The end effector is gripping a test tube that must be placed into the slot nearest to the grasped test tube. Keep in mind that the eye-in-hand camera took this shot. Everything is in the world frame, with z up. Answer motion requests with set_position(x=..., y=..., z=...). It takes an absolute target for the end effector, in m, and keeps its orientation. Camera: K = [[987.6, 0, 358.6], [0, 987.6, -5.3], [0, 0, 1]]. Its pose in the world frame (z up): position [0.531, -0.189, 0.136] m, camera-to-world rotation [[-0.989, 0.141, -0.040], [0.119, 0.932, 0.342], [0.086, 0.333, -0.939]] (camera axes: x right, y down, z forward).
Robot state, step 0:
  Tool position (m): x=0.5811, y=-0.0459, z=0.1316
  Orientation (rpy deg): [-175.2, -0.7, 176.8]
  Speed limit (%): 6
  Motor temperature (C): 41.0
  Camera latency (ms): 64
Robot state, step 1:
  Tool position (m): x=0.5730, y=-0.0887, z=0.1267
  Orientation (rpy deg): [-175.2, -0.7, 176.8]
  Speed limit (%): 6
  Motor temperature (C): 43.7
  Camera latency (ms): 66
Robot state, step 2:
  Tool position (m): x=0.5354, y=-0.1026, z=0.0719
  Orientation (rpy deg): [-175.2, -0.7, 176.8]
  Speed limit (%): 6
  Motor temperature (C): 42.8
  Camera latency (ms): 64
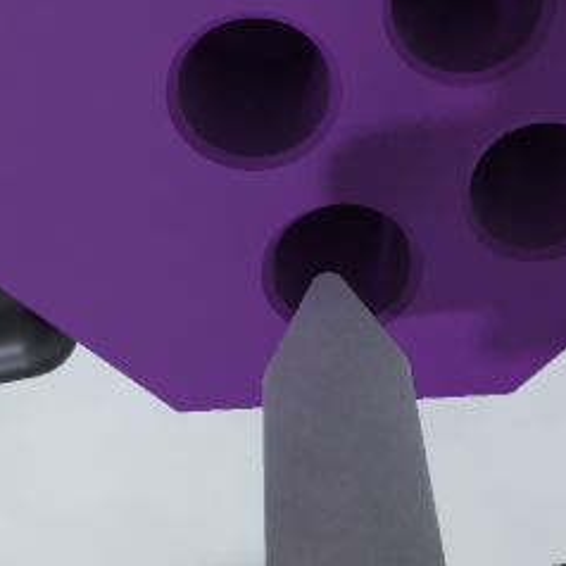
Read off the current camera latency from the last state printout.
64 ms

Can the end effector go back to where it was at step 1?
set_position(x=0.5730, y=-0.0887, z=0.1267)
